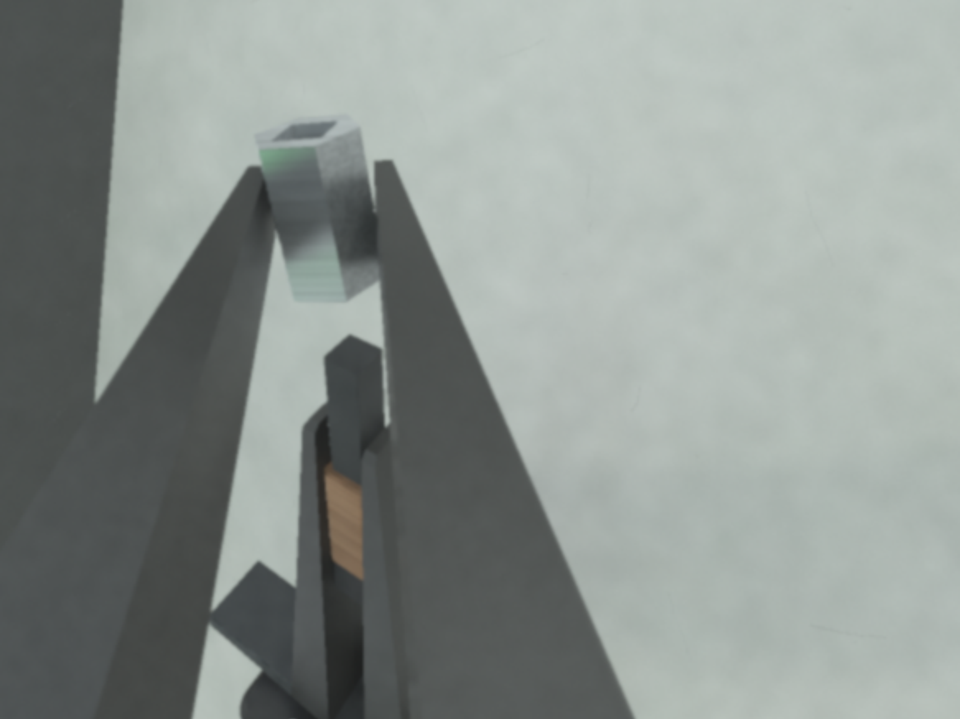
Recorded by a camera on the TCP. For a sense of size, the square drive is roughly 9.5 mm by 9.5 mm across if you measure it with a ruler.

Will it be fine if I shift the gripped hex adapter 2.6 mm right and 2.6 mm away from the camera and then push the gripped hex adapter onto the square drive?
No. Swing the gripped hex adapter's tail end 7° right and 6° towards the camera, pivoting on its leading end. Twist it 21° clockwise, as seen from its tail end. Then make that move, and slide it straight on.

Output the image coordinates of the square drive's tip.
[353, 353]

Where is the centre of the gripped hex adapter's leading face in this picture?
[335, 277]

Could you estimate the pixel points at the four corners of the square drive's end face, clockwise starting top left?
[321, 357], [349, 333], [384, 349], [357, 375]

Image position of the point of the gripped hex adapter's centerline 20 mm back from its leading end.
[316, 184]

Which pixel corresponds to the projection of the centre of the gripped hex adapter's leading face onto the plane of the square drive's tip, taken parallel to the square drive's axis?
[341, 362]
